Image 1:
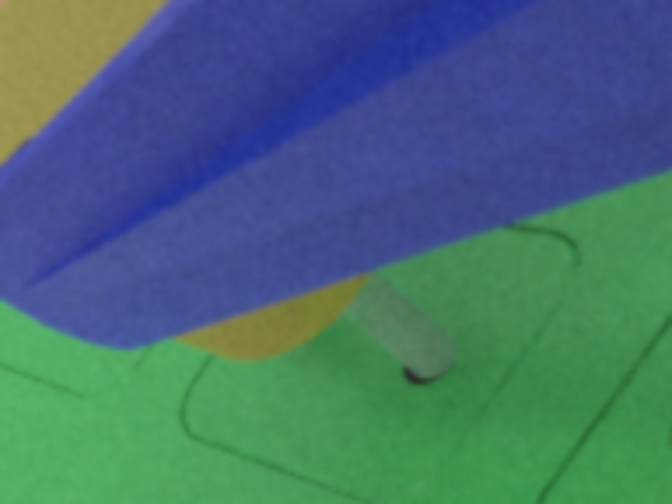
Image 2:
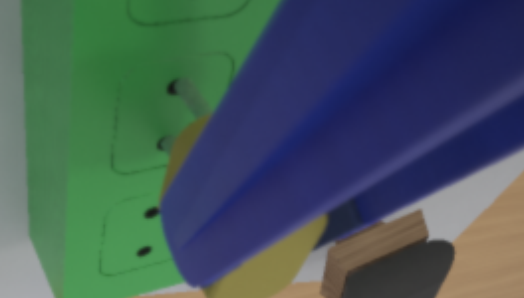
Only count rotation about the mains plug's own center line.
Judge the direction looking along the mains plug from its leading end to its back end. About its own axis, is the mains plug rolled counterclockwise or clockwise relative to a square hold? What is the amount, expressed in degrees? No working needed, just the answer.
Counterclockwise, 9°

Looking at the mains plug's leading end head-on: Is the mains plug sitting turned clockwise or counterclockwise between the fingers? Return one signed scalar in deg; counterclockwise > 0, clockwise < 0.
9

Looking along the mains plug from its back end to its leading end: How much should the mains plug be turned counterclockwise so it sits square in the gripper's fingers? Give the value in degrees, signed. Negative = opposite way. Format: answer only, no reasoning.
9

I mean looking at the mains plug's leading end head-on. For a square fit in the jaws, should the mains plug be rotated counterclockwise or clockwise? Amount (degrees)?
Clockwise, 9°
